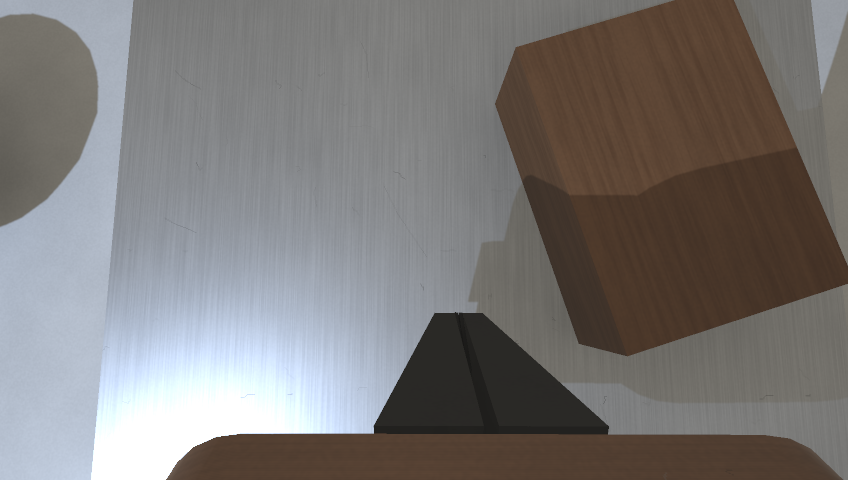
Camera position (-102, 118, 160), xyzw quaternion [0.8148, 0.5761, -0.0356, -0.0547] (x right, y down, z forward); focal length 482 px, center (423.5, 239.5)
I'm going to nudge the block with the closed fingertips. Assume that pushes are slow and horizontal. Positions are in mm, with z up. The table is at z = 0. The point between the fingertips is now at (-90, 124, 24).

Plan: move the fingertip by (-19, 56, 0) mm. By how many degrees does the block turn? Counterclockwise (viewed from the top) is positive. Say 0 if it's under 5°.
0

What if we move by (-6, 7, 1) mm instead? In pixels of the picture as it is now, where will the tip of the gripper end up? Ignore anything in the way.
(474, 305)

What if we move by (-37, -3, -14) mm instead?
(405, 221)

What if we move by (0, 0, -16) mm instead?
(453, 331)
